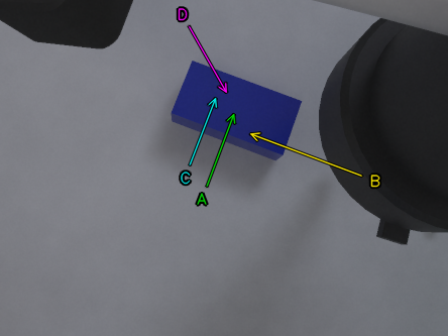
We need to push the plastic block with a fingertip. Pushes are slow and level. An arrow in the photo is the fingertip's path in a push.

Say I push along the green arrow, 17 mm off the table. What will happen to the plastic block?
It slides along with almost no turn.
